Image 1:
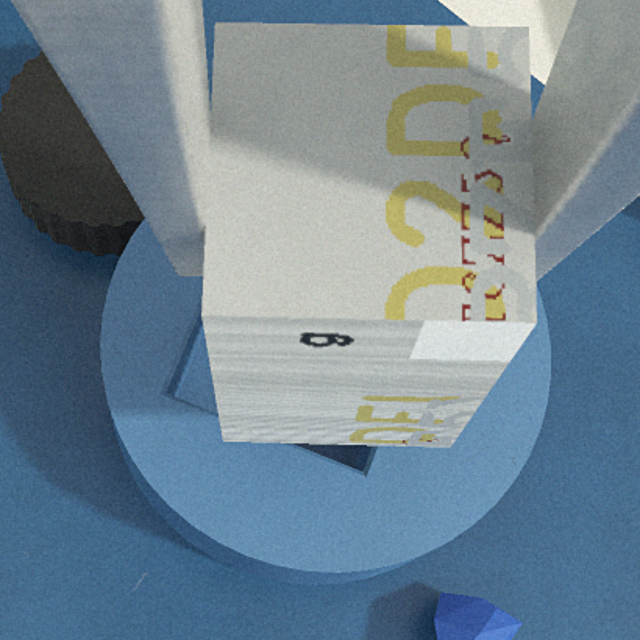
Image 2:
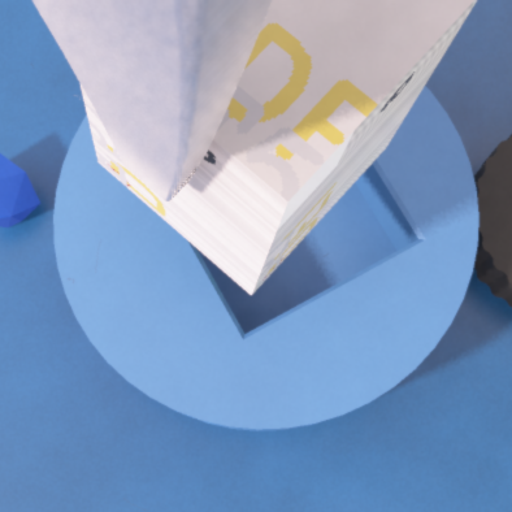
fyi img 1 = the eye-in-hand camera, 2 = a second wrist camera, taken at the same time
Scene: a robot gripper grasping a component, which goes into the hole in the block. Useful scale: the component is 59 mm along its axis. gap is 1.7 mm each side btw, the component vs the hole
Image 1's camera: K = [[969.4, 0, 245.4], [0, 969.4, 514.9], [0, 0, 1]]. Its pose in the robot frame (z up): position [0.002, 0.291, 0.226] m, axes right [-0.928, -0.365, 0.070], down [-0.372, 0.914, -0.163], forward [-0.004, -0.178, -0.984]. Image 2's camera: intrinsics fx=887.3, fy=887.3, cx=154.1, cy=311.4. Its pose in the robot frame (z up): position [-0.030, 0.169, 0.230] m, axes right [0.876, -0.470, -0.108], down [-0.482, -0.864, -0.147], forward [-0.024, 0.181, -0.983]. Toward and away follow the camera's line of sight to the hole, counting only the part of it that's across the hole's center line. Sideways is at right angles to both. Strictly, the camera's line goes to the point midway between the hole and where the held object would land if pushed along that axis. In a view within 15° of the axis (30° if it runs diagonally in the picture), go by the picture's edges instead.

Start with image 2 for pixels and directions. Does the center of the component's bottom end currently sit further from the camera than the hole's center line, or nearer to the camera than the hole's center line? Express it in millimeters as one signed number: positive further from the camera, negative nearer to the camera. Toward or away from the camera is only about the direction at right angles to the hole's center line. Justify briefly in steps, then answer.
Image 2: bottom at x=242, y=155, hole at x=282, y=202
Image 1: bottom at x=338, y=337, hole at x=302, y=337
Let g be the gap along the axis, d the offset away from image 2's camera, and s the offset to the right in image 2
s ≈ -9.3 mm
In image 2 it looks 8.7 mm out along the axis: 0.27 g + 0.96 d + 0.08 s = 8.7
In image 1 it looks 2.3 mm out along the axis: 0.36 g - 0.78 d + 0.51 s = 2.3
Solving: g = 25.4 mm, d = 2.7 mm
Answer: 2.7
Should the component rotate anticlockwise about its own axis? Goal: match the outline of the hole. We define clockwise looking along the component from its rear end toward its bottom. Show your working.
Across its bottom, its midline runs from x=166, y=91 to x=319, y=220
Matched to the hole, that would run from x=193, y=72 to x=292, y=241
So it's rolled about 19° anticlockwise
Answer: No
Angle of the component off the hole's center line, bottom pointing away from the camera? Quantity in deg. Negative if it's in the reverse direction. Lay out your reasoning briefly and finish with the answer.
If it were straight, the component would be seen about 18° from end-on
It's seen about 22° from end-on
Its rear end leans 22 - 18 = 4° further from the camera, so its bottom points nearer to the camera
Answer: -4
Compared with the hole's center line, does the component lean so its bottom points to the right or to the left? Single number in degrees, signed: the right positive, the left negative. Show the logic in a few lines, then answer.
Bottom at x=242, y=155
50 mm back along its center line: x=266, y=32
If it were straight, that would be at x=238, y=48
The difference has a component of 27.4 px to the right
At about 6.68 px/mm, that's 27.4 / 6.68 = 4.1 mm
Its rear end leans asin(4.1 / 50) = 5° that way, so its bottom points to the left
Answer: -5
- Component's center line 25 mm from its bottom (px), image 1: x=348, y=279
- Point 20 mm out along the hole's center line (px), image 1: x=315, y=301
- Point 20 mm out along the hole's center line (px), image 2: x=286, y=177
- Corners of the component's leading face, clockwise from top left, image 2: x=233, y=23, x=386, y=147, x=251, y=295, x=98, y=162
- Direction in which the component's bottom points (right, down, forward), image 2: [0.02, 0.20, 0.98]
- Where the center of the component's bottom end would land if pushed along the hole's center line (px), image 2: x=243, y=189
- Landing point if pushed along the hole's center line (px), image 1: x=318, y=378
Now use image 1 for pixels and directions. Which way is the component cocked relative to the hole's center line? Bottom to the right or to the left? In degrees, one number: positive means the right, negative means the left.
6
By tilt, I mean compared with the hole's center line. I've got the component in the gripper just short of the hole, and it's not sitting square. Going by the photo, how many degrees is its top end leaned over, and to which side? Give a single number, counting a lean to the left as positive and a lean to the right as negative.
6°
